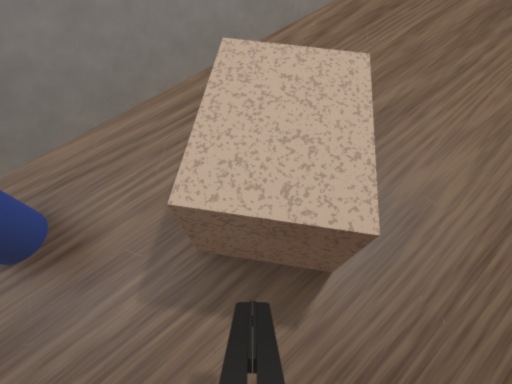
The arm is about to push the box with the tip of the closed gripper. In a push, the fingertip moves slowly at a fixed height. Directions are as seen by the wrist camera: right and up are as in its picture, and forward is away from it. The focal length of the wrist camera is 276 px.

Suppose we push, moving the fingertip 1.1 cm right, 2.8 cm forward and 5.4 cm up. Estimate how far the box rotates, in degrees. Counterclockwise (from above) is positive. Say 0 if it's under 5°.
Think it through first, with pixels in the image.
The push goes from [252, 307] to [271, 199].
In the image, it goes mostly up.
The center of mass is at [279, 157]. Projected to the push's height, it's at [282, 132].
The push's line passes through the center of mass.
Pushing up, through the center of mass, slides it with almost no turn.
Answer: 0

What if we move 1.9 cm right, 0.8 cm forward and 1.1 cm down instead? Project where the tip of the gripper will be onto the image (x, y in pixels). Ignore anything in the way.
[288, 322]

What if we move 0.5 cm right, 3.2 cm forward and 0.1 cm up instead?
[262, 284]

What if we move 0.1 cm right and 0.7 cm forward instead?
[255, 302]

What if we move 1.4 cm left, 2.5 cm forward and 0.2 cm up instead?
[229, 286]
